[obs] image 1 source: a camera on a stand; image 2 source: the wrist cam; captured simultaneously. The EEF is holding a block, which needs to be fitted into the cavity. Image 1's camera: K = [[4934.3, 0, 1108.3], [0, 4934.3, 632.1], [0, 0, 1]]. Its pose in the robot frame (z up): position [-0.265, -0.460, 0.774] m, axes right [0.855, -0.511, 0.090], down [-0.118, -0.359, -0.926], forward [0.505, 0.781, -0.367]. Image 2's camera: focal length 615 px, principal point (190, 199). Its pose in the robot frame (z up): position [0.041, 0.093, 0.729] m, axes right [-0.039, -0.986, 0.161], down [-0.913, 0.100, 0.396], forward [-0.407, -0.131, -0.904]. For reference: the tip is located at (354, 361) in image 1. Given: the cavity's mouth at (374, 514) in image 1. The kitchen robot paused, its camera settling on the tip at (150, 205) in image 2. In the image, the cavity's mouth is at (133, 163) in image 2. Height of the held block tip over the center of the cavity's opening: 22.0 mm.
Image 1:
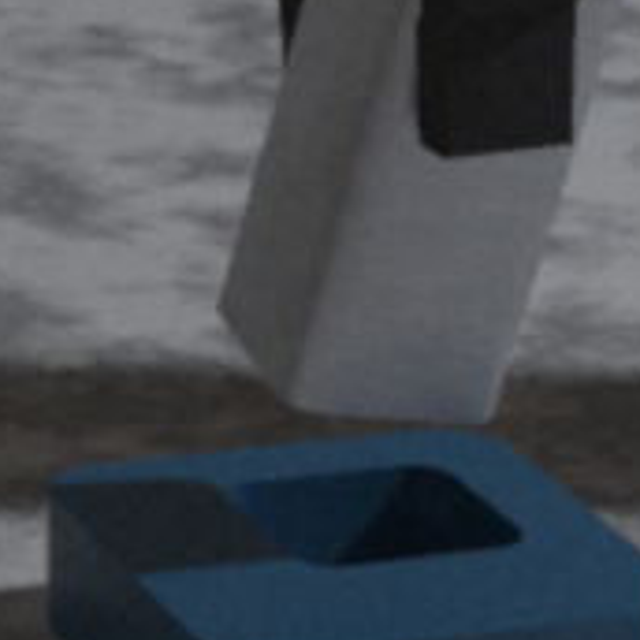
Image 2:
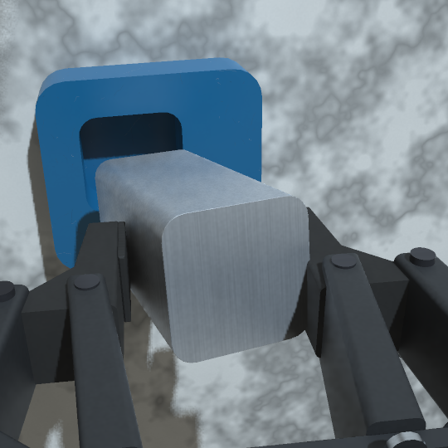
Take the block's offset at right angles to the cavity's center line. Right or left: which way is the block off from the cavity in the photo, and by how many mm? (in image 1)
Left, 3.2 mm
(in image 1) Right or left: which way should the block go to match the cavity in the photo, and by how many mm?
Right, 3.2 mm
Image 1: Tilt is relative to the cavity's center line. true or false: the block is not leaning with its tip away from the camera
false
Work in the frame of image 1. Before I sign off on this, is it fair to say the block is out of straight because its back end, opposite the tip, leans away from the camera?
No
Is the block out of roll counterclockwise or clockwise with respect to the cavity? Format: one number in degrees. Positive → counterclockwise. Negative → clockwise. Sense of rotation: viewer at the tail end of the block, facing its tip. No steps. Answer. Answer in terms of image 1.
0.0
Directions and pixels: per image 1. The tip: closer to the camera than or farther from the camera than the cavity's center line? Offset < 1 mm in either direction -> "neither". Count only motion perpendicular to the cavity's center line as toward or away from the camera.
Closer
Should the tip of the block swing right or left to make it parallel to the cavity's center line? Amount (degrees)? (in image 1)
Right, 13.2°
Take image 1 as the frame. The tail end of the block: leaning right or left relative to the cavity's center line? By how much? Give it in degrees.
Right, 13.2°
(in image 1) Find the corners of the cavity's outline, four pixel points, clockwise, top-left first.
(212, 485), (438, 461), (538, 543), (306, 571)
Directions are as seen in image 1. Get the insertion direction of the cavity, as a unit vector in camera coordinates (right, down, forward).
[-0.09, 0.93, 0.37]
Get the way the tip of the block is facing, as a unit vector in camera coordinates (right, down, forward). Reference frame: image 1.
[-0.33, 0.85, 0.41]
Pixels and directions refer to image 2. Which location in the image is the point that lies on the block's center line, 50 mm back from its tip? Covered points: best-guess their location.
(215, 258)
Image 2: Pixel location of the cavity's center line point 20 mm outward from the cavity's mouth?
(139, 188)
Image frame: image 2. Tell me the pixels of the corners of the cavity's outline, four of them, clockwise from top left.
(76, 119), (181, 110), (185, 204), (88, 214)
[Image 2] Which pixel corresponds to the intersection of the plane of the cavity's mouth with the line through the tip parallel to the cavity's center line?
(143, 177)
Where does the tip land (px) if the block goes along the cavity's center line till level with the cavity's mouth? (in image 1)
(348, 525)
